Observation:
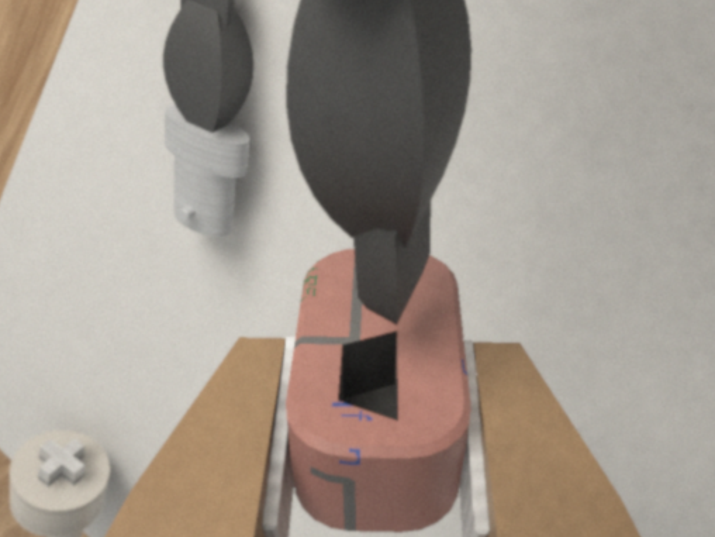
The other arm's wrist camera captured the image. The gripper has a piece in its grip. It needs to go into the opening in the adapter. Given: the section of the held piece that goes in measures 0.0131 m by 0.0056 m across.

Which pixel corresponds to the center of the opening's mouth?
(368, 372)
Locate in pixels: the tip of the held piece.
(393, 295)
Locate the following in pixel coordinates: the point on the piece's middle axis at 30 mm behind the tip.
(383, 40)
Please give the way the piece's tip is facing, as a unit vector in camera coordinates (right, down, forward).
[0.04, 0.75, 0.66]
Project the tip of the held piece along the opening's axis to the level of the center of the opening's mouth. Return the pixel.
(391, 341)
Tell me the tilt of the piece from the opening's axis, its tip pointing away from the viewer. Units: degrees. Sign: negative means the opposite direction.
-1
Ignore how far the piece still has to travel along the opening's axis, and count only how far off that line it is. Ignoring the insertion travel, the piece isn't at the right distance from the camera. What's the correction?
Bring it closer to the camera.
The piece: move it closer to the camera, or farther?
Closer
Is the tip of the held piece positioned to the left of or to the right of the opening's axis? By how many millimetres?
right, 2.7 mm
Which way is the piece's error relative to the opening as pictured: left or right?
Right
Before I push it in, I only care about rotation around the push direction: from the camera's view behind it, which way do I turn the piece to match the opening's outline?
Counterclockwise
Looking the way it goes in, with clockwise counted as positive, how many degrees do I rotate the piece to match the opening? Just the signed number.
-19
